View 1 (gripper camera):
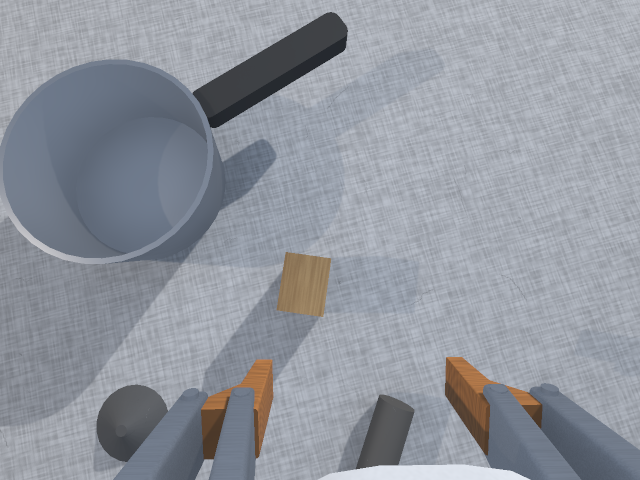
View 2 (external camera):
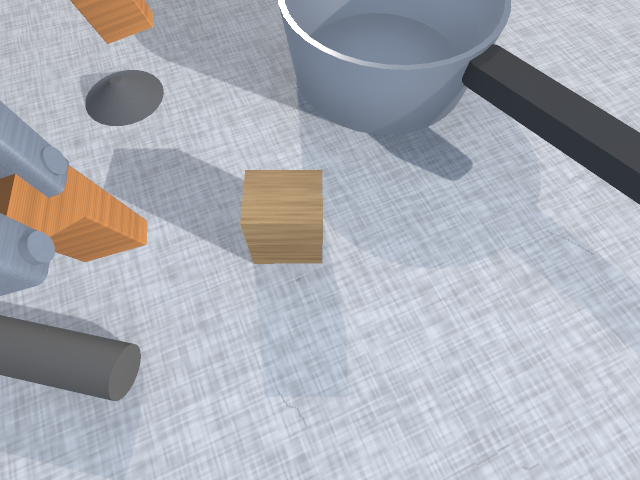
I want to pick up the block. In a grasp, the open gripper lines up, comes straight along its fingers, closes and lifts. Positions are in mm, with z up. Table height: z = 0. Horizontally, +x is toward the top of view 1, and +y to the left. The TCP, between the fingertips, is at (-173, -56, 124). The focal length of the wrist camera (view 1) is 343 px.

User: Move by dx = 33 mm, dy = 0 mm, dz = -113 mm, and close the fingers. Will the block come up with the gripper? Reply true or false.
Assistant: false

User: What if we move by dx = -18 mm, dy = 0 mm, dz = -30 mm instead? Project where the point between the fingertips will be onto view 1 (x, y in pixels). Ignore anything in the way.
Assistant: (352, 402)

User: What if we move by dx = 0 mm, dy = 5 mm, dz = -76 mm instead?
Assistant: (335, 346)

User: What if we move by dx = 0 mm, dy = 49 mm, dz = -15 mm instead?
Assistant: (239, 369)
